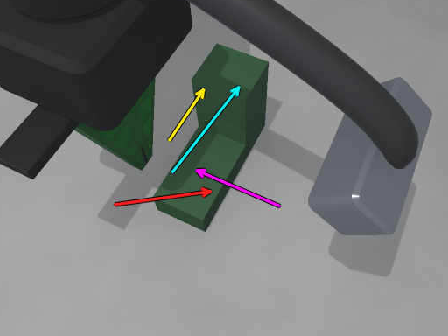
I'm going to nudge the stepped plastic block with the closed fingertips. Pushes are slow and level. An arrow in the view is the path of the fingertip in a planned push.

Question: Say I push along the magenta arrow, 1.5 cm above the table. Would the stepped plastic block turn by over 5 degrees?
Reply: Yes

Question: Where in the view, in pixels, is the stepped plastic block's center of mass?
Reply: (221, 129)

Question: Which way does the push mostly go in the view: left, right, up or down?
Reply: left

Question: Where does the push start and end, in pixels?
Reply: From (279, 206) to (197, 170)
